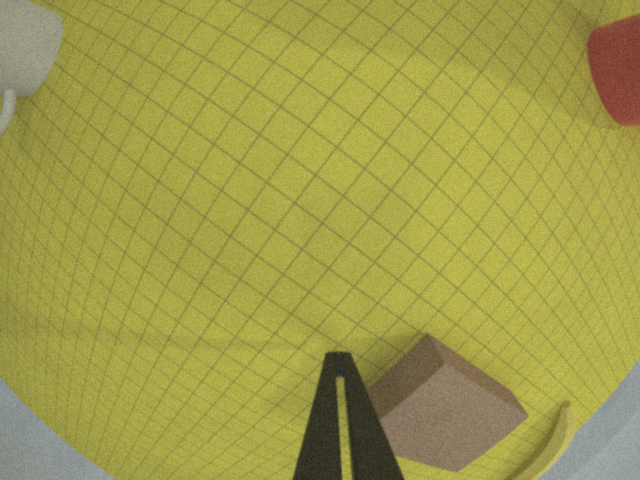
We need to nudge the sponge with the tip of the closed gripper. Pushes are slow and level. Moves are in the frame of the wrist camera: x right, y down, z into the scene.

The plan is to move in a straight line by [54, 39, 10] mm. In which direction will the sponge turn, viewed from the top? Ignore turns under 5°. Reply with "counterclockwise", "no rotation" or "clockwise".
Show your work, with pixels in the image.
The push goes from [338, 354] to [422, 400].
In the image, it goes mostly right.
The center of mass is at [446, 415]. Projected to the push's height, it's at [444, 411].
The push's line passes through the center of mass.
Pushing right, through the center of mass, slides it with almost no turn.
Answer: no rotation

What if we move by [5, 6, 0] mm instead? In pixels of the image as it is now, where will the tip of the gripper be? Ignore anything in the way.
[347, 364]
